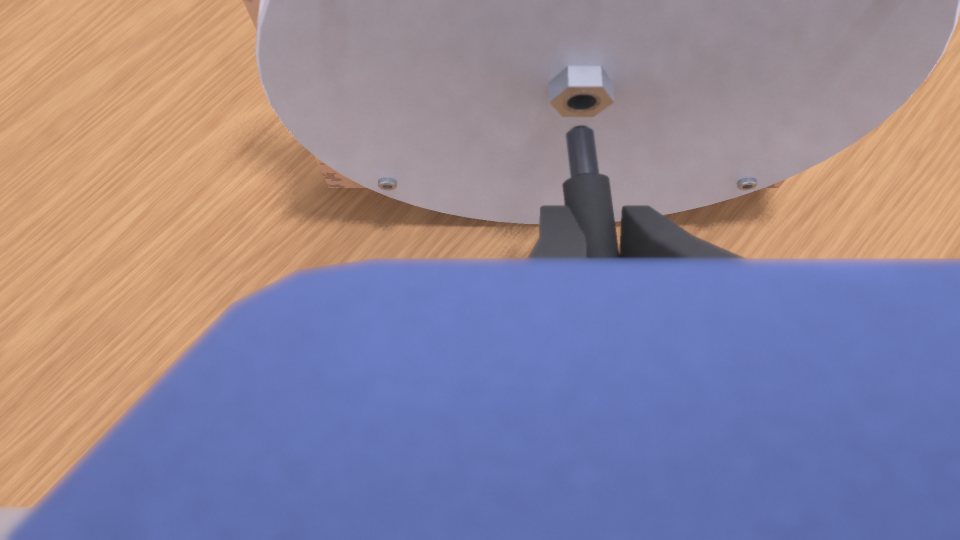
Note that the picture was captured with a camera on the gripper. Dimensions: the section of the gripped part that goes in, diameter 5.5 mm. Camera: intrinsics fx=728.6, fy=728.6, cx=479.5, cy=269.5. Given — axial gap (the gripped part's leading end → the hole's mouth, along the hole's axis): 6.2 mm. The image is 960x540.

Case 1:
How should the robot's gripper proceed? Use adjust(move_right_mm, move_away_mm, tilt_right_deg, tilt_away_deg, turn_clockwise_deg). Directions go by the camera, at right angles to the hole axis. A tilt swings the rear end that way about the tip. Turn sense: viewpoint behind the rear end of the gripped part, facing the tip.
adjust(0.7, 0.1, -4, -5, 0)
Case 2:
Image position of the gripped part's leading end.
[579, 129]
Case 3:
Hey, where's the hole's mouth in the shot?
[581, 102]
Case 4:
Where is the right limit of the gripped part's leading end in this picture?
[589, 128]
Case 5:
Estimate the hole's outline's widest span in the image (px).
30
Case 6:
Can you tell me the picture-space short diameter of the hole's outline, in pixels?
16
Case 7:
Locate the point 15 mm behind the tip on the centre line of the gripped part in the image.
[588, 201]
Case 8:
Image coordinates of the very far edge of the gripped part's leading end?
[579, 133]
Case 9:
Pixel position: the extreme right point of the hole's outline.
[596, 101]
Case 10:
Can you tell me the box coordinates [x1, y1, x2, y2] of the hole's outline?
[566, 94, 596, 110]
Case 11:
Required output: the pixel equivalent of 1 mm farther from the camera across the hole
2.7
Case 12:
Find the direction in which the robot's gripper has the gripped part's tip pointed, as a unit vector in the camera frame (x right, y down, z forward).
[-0.08, -0.96, 0.25]
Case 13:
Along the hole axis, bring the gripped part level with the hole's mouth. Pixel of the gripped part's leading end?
[577, 102]
